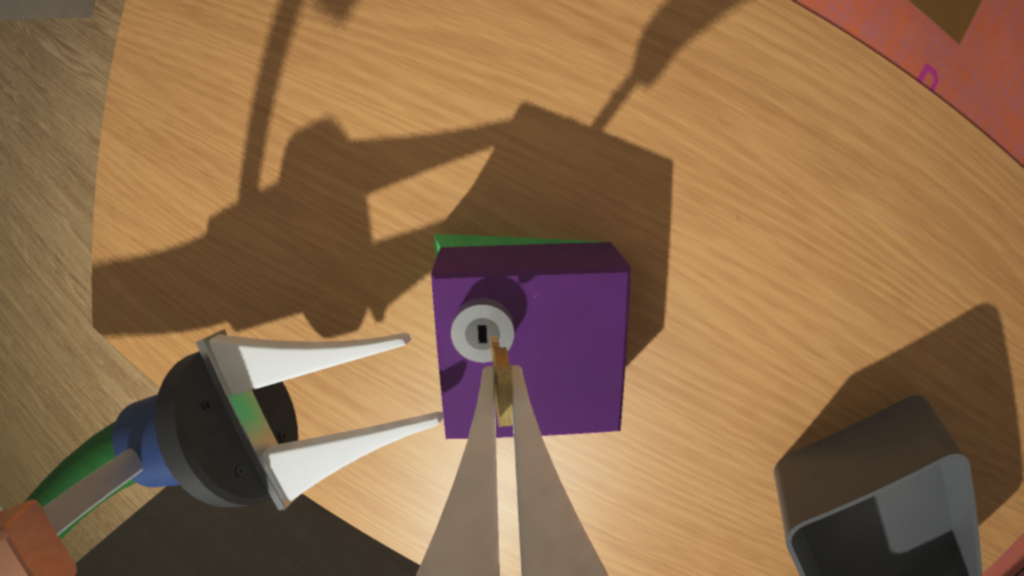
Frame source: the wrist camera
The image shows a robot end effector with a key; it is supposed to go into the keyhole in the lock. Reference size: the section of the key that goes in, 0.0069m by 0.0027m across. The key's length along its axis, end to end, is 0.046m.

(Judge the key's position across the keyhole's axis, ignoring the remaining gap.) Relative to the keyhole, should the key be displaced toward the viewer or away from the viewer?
Away from the viewer
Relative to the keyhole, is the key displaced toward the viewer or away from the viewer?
Toward the viewer
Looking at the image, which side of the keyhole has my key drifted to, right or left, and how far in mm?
Right, 4.1 mm
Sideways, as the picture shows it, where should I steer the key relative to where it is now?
Further left
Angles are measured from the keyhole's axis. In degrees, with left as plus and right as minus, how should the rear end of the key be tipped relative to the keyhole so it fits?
+4°
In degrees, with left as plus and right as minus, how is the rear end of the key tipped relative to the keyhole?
-4°
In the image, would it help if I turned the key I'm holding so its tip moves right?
Yes
